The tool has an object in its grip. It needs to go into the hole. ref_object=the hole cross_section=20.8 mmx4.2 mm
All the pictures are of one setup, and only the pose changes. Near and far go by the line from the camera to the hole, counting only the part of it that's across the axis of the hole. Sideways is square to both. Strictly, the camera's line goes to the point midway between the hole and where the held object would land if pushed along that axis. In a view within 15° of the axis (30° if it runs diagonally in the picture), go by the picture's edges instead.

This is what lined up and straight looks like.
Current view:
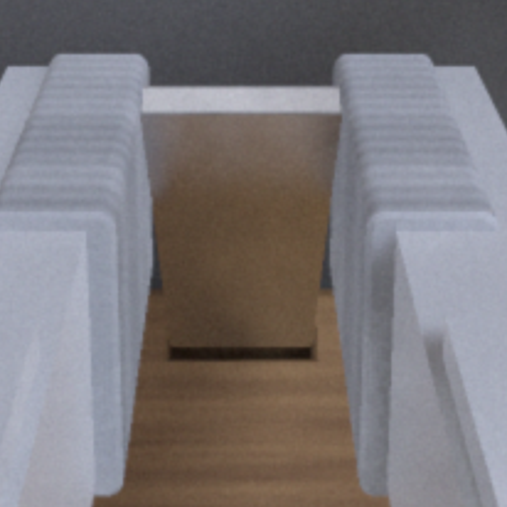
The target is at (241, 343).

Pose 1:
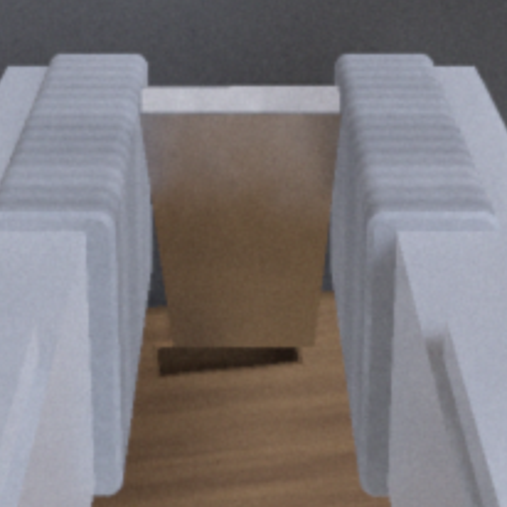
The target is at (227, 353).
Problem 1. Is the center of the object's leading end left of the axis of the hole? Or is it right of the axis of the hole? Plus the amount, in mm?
Right, 2.4 mm

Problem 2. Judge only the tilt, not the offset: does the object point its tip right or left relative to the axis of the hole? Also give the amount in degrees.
0 deg

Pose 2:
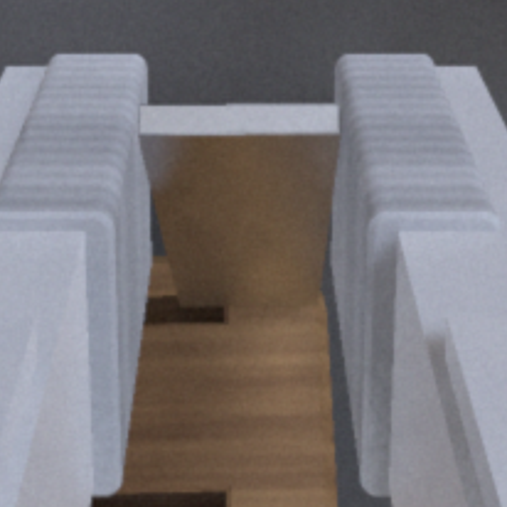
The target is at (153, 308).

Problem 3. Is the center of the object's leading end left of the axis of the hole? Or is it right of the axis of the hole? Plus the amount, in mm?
Right, 14.0 mm

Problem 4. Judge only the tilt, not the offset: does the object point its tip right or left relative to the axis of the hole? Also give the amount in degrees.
Right, 2 deg

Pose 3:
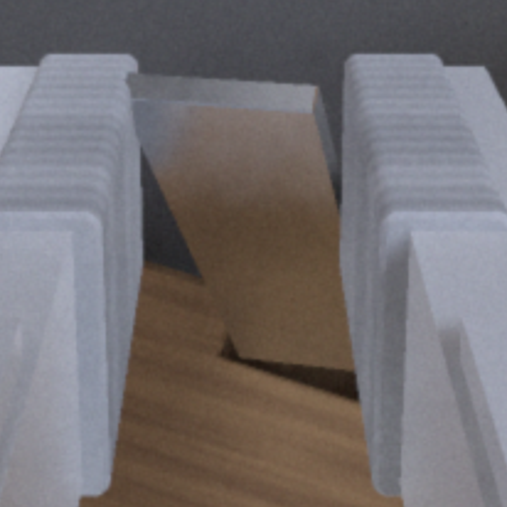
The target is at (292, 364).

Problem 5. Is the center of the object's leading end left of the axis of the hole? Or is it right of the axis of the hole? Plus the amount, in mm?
Right, 2.4 mm

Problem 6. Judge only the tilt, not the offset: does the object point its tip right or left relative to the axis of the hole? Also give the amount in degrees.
Right, 10 deg

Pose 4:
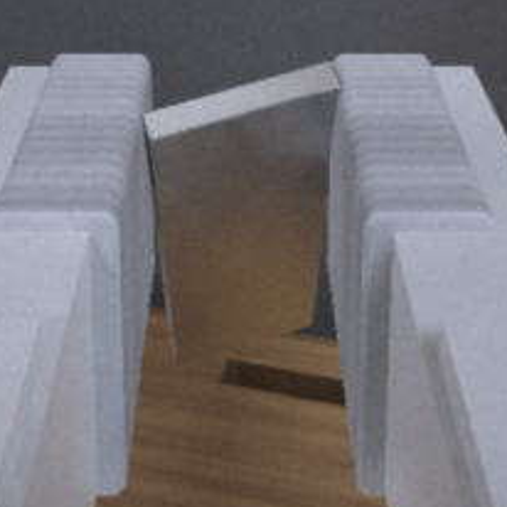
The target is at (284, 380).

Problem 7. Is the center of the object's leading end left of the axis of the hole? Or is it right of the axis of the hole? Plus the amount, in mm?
Left, 3.2 mm

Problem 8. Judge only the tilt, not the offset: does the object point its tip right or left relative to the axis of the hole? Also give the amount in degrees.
Left, 8 deg

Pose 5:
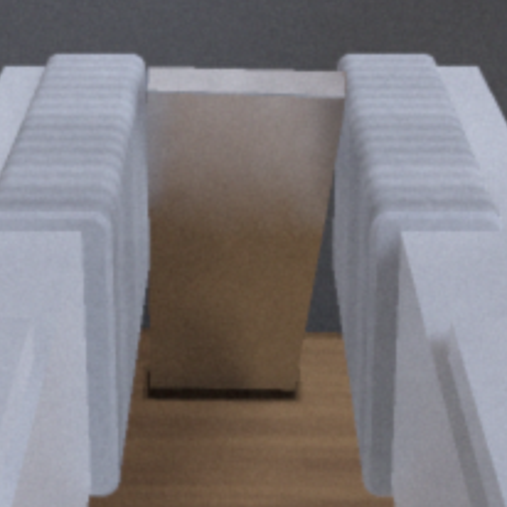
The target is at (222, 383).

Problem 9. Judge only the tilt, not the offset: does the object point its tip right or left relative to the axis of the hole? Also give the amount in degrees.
0 deg

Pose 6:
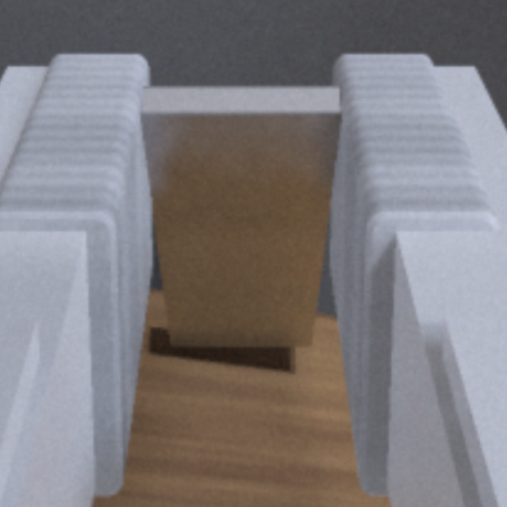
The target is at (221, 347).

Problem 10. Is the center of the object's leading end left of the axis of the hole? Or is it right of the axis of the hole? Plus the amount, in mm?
Right, 1.7 mm

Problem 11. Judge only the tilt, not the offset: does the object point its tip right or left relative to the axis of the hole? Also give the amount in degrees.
Right, 9 deg

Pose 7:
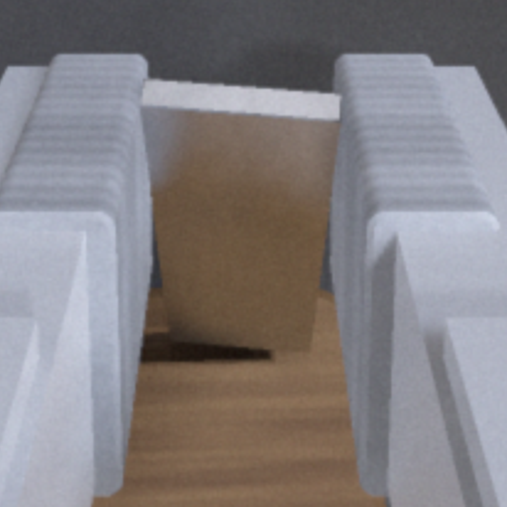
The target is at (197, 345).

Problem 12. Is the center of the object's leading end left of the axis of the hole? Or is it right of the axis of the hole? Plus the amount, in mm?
Right, 5.0 mm

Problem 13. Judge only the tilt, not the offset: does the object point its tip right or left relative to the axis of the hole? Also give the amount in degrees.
Right, 9 deg
